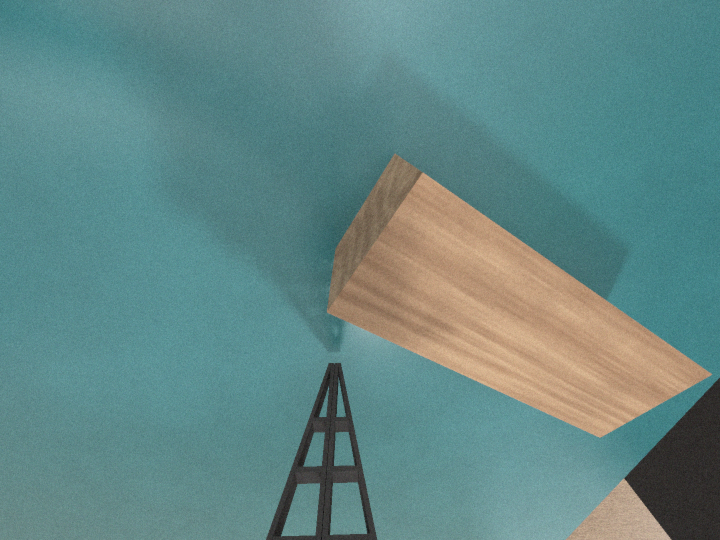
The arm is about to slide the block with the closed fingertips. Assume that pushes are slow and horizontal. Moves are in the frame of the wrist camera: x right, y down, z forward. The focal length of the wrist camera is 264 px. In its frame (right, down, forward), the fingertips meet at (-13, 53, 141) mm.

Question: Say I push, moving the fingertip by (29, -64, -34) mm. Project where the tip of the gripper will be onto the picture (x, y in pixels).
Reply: (399, 241)

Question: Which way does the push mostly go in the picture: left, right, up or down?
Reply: up

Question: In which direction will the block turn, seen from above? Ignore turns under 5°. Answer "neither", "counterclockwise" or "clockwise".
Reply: clockwise

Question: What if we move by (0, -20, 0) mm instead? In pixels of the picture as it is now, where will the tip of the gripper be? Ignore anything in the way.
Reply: (335, 331)
